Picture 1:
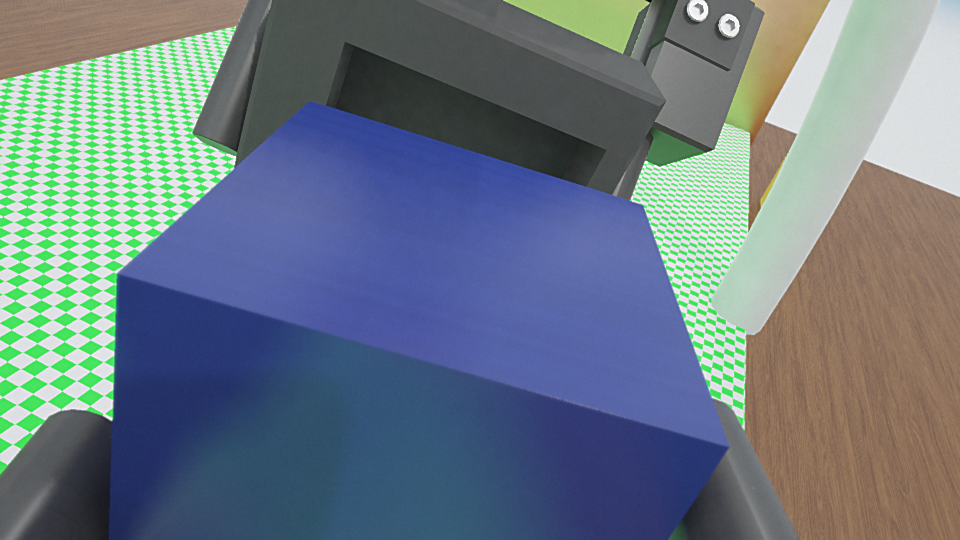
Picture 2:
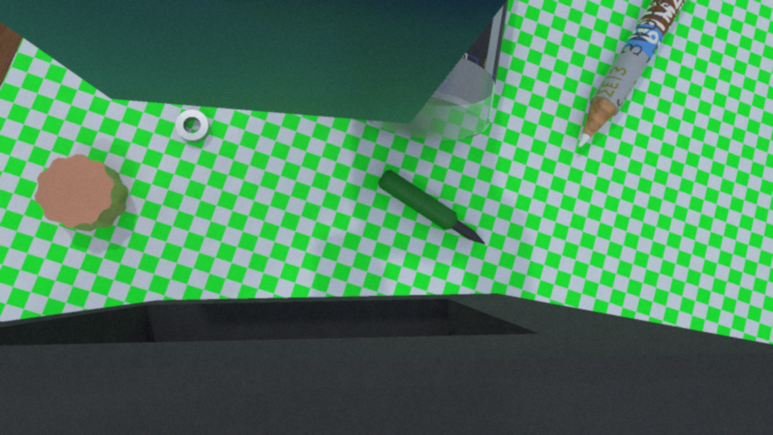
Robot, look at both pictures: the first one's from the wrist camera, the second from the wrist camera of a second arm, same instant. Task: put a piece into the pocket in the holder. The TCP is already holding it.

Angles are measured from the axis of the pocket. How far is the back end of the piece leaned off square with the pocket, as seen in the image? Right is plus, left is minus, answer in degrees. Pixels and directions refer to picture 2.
3°
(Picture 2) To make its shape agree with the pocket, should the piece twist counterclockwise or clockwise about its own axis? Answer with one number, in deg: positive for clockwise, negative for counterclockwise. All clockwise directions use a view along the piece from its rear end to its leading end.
6
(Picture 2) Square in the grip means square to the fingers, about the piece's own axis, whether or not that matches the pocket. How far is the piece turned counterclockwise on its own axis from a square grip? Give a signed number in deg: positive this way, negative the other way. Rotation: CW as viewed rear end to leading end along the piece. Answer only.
-18
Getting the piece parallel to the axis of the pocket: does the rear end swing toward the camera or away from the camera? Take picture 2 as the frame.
away
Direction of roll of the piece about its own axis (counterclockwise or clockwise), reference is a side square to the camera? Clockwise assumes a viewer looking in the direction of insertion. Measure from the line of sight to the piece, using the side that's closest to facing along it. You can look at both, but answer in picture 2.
clockwise
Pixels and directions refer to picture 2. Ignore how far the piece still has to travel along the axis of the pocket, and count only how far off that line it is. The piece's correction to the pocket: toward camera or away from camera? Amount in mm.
Away from camera, 2 mm.
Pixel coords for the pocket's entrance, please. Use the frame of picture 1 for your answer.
x=432, y=213
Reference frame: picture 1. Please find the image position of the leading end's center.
x=435, y=295
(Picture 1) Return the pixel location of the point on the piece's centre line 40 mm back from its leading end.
x=388, y=482
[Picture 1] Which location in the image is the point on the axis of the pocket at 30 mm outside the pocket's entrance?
x=416, y=298
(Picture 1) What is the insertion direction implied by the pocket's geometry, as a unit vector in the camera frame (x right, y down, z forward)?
[0.02, -0.54, 0.84]
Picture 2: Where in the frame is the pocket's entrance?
x=269, y=313
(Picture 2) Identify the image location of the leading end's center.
x=246, y=63
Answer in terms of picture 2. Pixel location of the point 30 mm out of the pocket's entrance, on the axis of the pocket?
x=270, y=81
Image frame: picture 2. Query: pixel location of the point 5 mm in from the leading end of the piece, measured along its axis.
x=249, y=24
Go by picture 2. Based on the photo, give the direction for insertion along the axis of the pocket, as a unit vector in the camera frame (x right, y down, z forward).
[0.02, 1.00, -0.10]
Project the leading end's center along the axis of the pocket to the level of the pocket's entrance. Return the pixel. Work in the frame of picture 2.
x=245, y=316
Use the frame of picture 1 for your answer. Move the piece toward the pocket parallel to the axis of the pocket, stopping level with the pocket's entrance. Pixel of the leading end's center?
x=448, y=206
